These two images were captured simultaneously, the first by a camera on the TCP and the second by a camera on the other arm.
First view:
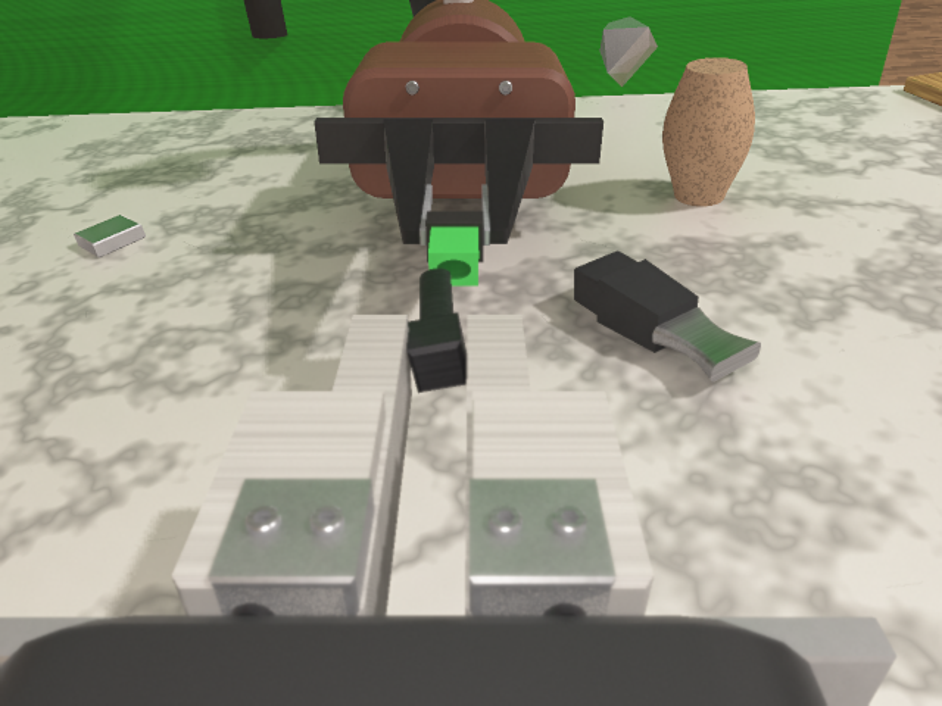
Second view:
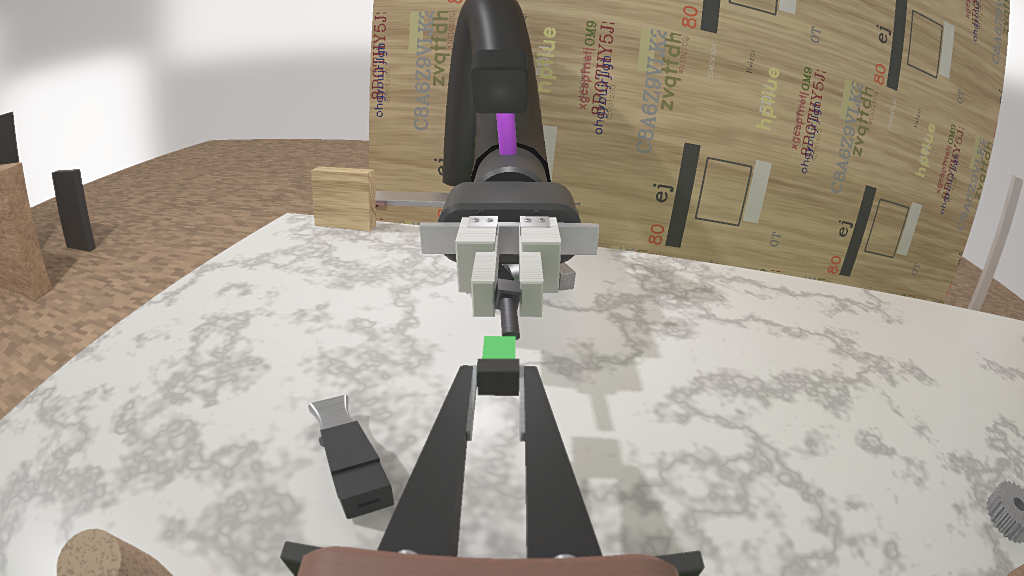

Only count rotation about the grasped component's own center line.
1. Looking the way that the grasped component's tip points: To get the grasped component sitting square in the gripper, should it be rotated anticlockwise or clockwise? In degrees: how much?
10° clockwise

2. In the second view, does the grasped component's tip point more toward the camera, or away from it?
Toward
